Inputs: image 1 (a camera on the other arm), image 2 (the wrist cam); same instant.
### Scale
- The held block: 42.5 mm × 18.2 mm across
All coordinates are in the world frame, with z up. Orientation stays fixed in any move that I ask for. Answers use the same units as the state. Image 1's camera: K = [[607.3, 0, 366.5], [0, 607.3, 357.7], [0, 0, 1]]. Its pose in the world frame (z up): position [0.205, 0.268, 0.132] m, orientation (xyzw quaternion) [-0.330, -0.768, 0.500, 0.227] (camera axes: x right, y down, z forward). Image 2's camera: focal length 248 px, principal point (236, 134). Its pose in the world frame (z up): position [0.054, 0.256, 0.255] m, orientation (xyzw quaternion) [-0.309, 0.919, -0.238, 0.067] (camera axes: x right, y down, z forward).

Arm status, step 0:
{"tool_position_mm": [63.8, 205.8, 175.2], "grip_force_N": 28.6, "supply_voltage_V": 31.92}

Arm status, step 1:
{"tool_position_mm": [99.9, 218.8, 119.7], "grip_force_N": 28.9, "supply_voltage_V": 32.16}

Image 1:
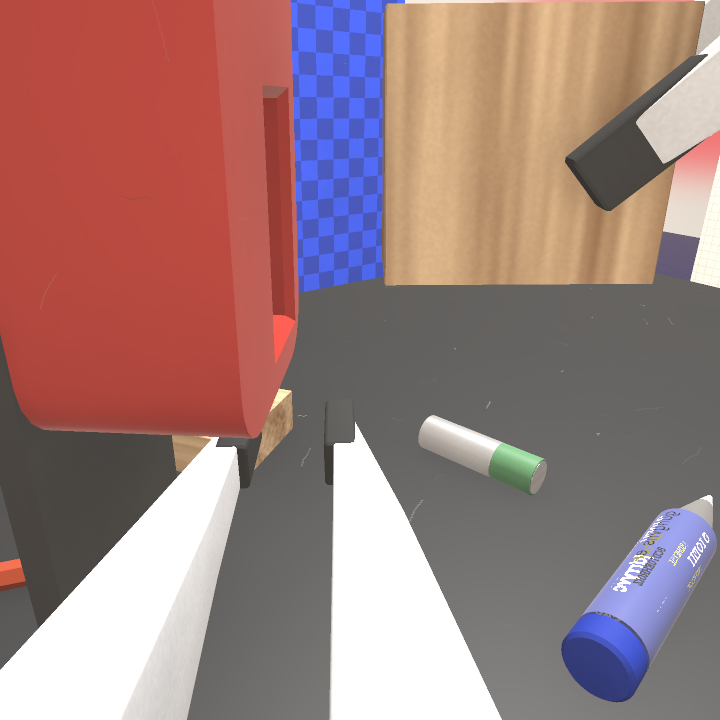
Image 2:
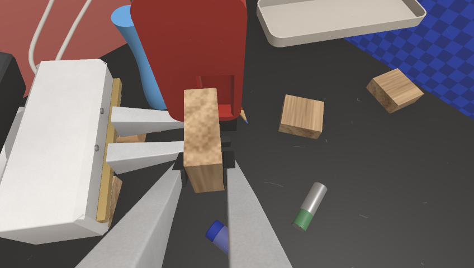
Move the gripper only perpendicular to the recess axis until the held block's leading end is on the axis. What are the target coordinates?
[93.8, 213.7, 105.2]
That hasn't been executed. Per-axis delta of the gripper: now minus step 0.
[36.1, 13.0, -55.5]
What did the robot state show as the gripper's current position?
[99.9, 218.8, 119.7]
